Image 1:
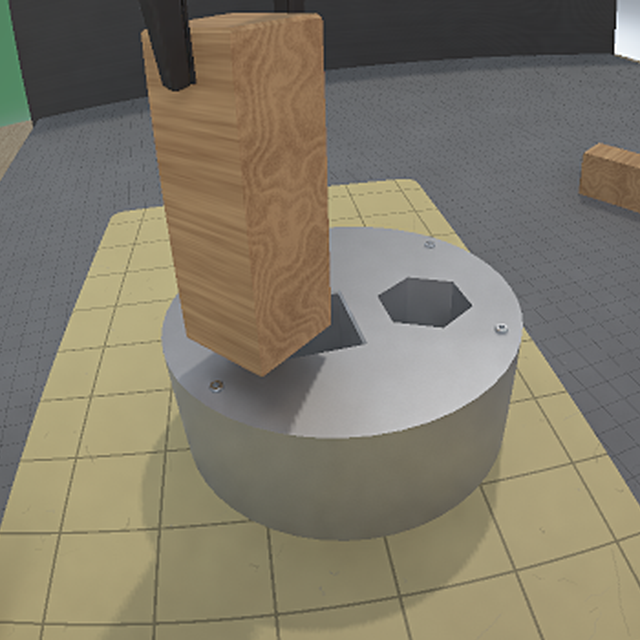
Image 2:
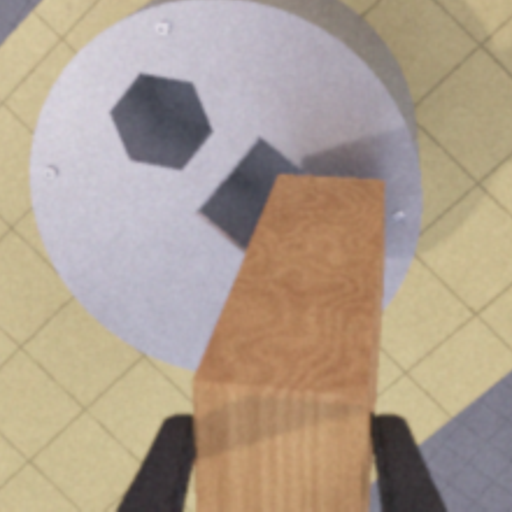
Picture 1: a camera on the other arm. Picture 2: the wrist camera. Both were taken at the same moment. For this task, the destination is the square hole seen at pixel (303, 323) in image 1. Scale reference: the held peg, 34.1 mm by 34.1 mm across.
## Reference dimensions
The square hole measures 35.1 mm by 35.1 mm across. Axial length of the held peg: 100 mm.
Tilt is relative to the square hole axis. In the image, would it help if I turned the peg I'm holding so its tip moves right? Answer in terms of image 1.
Yes
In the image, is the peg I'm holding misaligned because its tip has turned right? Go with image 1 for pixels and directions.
No
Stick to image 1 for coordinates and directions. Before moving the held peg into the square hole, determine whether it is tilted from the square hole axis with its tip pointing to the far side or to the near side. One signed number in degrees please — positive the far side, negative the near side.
0
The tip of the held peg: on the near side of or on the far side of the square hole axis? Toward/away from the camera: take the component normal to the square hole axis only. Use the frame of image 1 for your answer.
Near side
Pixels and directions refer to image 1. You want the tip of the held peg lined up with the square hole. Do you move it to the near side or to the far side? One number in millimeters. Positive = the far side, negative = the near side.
16
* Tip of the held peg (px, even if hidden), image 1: (259, 333)
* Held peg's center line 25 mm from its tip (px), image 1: (252, 267)
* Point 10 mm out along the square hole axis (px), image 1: (301, 300)
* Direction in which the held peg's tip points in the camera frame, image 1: [0.04, 0.86, 0.50]
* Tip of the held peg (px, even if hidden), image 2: (331, 226)
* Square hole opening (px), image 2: (269, 209)
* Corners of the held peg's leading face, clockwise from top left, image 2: (282, 176), (382, 181), (381, 276), (283, 269)
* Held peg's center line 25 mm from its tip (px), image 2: (322, 267)
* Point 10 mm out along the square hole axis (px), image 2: (264, 223)
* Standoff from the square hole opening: 9 mm
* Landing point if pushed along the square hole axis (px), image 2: (334, 212)
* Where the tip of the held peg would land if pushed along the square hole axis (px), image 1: (262, 355)
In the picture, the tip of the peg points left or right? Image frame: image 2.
right
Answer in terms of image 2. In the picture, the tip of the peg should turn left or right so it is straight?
left
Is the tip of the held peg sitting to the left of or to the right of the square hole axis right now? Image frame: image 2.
Right
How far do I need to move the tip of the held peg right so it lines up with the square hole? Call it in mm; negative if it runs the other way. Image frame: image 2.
-21
